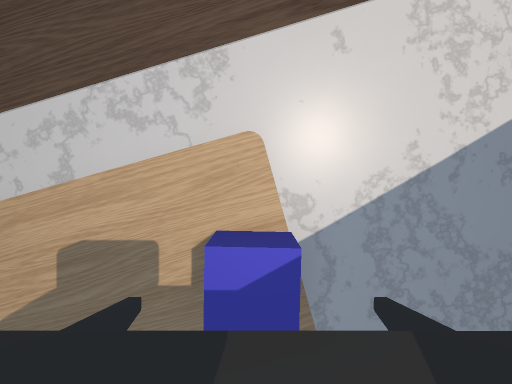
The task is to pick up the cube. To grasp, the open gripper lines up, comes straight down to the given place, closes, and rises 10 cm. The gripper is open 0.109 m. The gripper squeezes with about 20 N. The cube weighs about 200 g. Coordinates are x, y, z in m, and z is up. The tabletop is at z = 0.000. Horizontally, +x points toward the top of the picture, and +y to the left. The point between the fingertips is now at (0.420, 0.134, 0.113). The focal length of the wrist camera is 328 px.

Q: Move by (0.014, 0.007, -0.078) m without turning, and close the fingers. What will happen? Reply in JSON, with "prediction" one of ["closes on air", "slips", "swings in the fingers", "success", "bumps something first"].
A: {"prediction": "success"}
